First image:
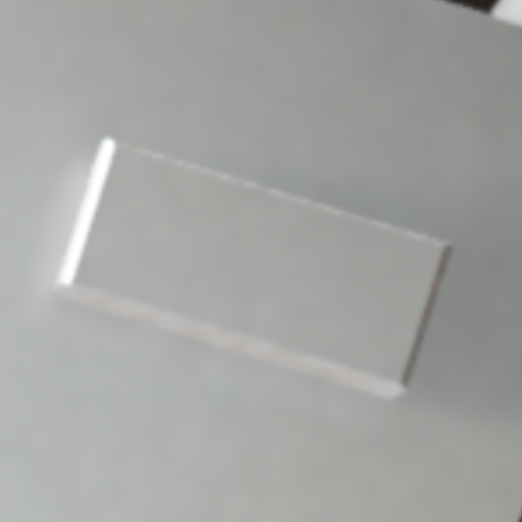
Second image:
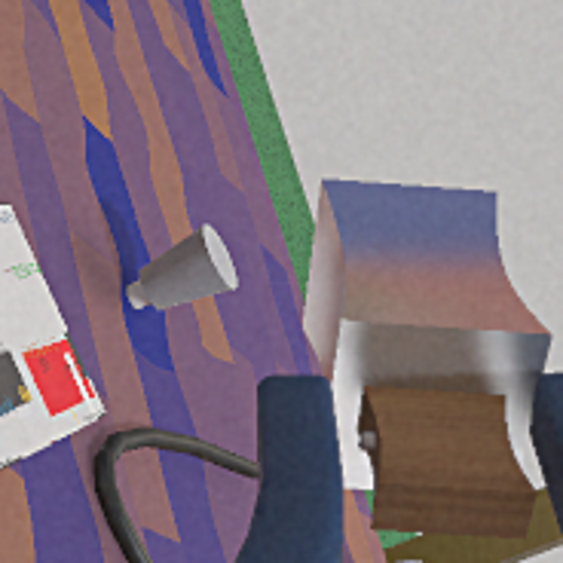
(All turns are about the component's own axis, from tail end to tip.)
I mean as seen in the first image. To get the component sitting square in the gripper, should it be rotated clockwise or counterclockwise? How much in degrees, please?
Clockwise, 5 degrees
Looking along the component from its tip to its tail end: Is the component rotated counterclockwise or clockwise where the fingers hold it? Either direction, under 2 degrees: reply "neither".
Counterclockwise
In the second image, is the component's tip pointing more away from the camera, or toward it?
Away
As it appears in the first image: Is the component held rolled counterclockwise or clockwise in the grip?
Counterclockwise
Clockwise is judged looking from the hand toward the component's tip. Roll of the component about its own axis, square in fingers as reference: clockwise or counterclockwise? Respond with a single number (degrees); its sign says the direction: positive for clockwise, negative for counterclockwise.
5
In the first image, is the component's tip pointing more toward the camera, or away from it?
Toward
